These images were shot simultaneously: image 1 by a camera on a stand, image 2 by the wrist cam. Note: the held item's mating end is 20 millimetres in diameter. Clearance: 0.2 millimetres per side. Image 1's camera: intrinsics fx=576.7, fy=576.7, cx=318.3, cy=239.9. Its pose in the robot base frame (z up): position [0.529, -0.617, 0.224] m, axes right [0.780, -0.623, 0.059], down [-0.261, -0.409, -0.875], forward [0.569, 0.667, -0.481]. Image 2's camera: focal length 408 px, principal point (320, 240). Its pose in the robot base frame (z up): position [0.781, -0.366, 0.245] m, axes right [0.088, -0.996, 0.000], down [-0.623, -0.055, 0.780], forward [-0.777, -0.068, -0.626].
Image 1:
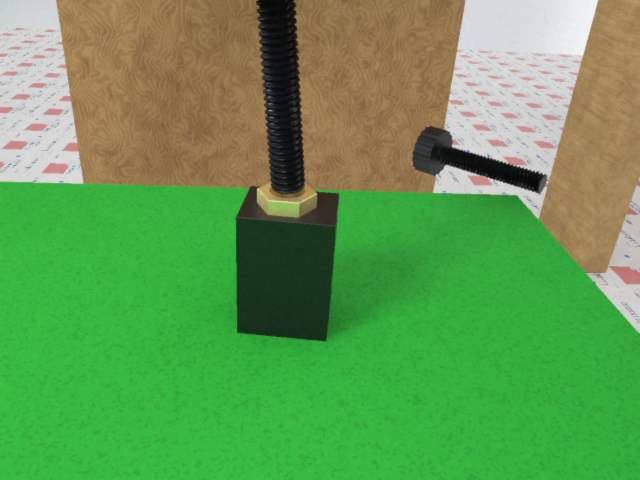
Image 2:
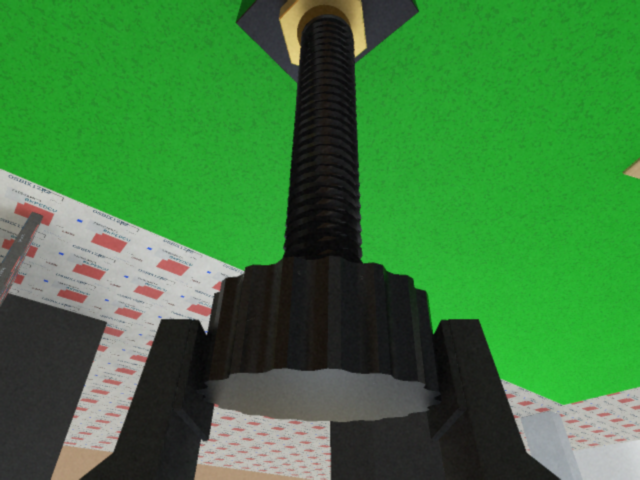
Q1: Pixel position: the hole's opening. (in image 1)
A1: (287, 190)
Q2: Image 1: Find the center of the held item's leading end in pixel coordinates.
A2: (288, 186)
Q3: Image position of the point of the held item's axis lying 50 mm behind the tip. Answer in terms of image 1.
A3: (282, 101)
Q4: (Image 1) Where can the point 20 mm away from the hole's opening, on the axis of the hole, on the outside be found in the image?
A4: (288, 157)
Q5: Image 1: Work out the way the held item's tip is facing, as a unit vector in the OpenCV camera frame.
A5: [0.03, 0.85, 0.53]
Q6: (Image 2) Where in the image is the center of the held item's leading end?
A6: (327, 39)
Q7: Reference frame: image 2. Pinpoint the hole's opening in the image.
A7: (324, 34)
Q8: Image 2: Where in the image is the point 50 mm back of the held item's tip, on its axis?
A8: (325, 133)
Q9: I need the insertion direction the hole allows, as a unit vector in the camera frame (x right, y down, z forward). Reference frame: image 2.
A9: [0.00, -0.78, 0.63]
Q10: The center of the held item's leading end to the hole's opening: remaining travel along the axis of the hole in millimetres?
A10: 2.9 mm
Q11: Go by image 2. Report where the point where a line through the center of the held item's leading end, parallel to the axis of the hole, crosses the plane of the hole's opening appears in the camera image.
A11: (327, 35)
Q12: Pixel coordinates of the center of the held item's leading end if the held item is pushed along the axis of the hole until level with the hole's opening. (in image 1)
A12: (288, 191)
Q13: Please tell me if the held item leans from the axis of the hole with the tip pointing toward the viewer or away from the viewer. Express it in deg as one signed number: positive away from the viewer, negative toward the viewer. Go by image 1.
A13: 3
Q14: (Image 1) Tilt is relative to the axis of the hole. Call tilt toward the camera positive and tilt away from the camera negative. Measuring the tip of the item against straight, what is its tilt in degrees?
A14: -3°
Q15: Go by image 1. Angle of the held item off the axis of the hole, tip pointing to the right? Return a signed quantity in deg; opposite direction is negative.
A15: 5
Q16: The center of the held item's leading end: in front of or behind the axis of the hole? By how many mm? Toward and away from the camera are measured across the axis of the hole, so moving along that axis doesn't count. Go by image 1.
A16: In front, 1.3 mm
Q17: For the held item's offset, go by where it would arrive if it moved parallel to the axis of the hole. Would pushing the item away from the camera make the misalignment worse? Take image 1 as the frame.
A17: No
